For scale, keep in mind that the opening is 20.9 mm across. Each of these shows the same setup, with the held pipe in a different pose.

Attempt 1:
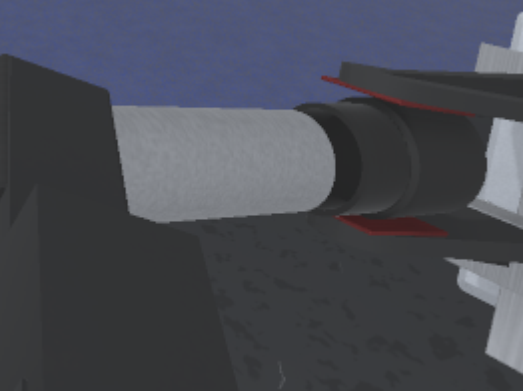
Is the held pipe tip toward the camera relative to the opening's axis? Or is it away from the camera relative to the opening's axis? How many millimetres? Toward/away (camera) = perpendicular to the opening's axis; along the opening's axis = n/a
0 mm
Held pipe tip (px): [292, 159]
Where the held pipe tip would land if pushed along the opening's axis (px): [318, 158]
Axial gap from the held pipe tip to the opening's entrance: 9 mm

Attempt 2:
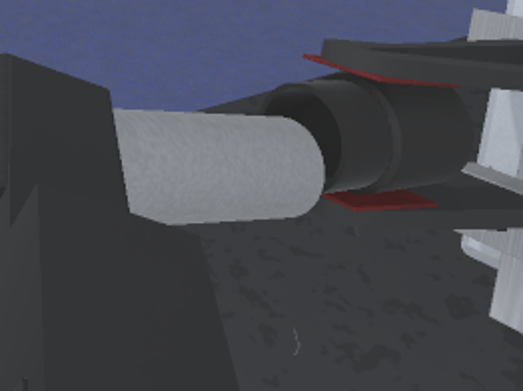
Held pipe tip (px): [281, 166]
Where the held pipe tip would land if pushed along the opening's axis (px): [299, 164]
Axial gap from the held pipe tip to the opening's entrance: 6 mm

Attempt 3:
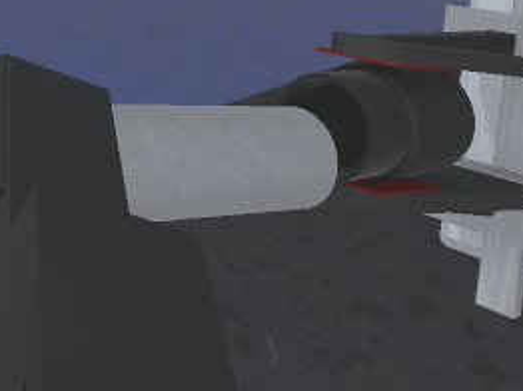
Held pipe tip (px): [294, 156]
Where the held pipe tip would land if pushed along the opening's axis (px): [325, 151]
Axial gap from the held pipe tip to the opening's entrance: 11 mm

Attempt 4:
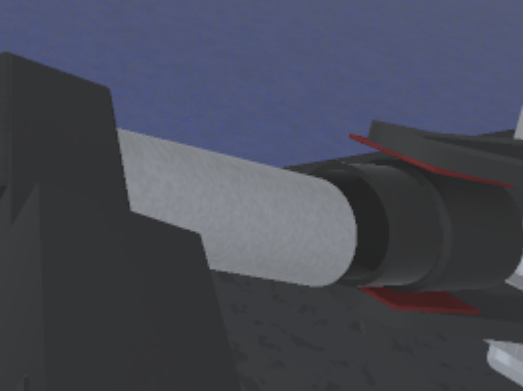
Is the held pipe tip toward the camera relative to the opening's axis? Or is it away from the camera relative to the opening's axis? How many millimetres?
Away, 1 mm
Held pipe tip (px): [312, 230]
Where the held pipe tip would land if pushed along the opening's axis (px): [336, 230]
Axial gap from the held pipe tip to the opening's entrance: 7 mm

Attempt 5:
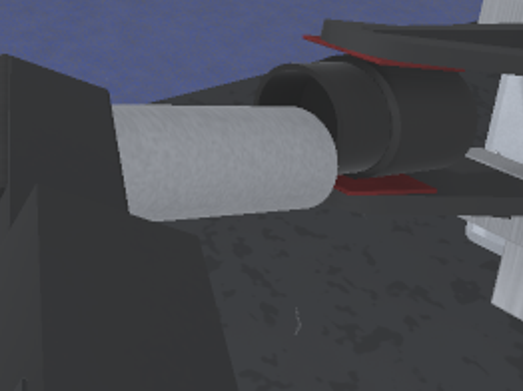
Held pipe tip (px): [294, 156]
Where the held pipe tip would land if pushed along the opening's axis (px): [297, 156]
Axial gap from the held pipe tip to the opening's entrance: 1 mm

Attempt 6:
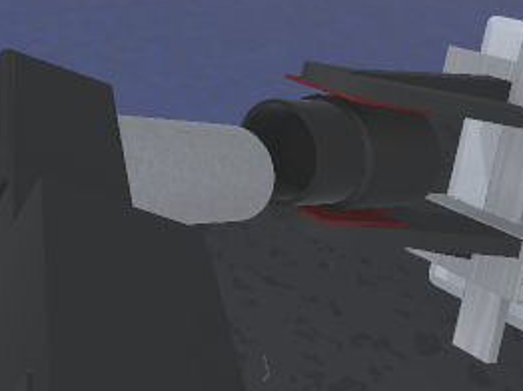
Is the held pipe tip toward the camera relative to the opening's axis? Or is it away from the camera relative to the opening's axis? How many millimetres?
Away, 3 mm
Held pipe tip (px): [230, 172]
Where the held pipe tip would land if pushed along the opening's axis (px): [267, 171]
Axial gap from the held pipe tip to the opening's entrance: 12 mm

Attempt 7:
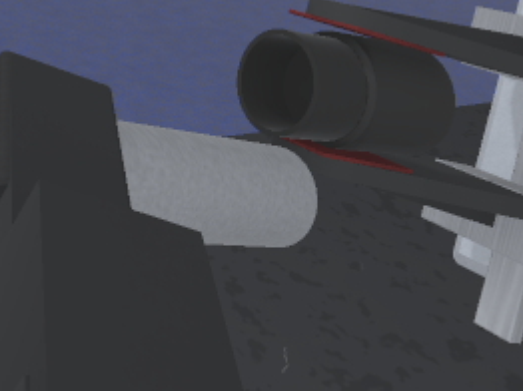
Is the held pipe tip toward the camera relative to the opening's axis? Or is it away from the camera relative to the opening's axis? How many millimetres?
Toward, 1 mm
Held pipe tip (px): [273, 195]
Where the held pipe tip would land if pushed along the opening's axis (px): [279, 195]
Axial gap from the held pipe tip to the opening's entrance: 2 mm

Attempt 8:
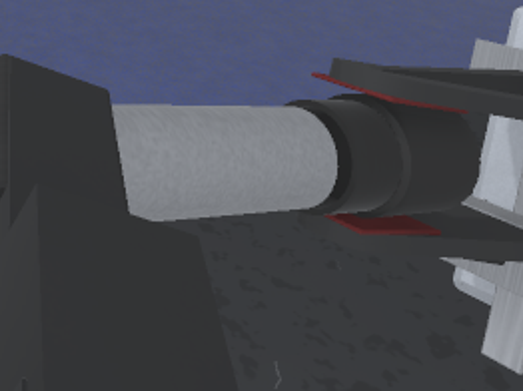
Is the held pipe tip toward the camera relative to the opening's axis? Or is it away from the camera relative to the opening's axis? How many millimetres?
0 mm
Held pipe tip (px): [294, 156]
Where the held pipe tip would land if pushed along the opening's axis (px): [307, 156]
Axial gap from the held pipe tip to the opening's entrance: 4 mm
